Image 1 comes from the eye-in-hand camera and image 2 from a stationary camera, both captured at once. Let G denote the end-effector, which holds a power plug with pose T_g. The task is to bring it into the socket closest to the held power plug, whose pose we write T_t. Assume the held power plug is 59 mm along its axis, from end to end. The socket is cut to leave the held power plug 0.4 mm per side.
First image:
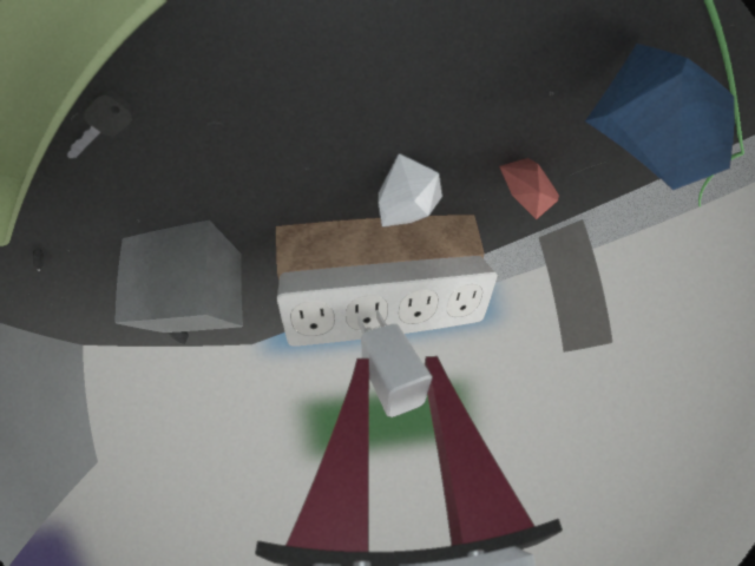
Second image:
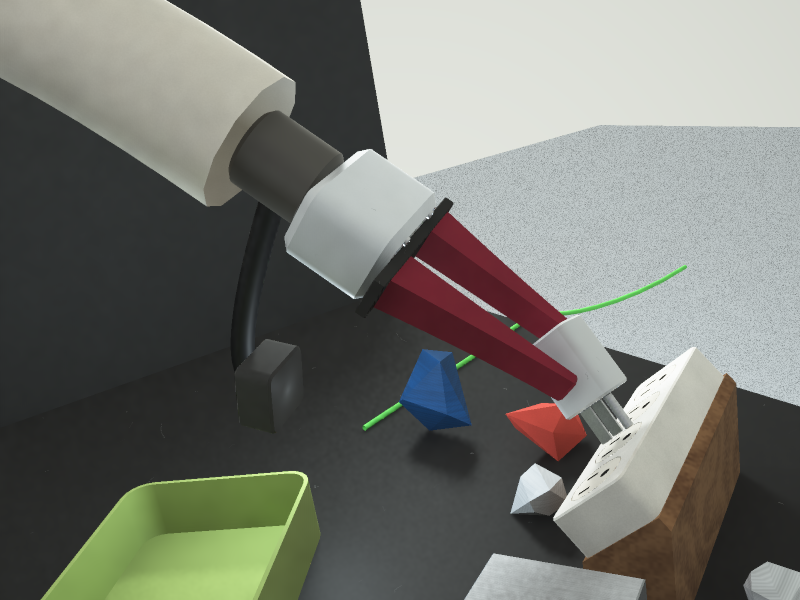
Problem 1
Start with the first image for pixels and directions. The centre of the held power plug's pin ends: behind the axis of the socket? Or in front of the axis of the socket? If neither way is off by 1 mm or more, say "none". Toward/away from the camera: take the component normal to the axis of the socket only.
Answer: Behind

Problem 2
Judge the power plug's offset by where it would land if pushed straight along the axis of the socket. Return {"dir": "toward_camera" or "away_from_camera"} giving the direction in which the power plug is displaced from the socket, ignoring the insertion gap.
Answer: {"dir": "away_from_camera"}

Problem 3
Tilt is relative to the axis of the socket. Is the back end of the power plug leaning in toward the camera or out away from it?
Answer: away
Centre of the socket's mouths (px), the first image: (367, 313)
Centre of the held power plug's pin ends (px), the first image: (367, 322)
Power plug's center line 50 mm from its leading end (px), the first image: (401, 385)
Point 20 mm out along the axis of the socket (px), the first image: (373, 336)
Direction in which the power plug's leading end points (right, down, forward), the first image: [-0.37, -0.57, 0.73]
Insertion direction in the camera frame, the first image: [-0.19, -0.58, 0.79]
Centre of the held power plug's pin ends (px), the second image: (621, 432)
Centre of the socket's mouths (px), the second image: (618, 442)
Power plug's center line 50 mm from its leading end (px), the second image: (560, 349)
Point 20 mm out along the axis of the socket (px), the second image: (590, 412)
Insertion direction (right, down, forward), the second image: [0.67, 0.74, -0.10]
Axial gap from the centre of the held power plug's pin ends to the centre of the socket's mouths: 3.1 mm
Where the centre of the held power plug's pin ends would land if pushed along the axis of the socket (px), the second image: (625, 437)
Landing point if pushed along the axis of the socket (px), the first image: (367, 319)

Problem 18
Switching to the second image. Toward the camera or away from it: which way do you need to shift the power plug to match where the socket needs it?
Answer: Away

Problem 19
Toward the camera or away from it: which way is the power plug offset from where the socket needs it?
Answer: Toward
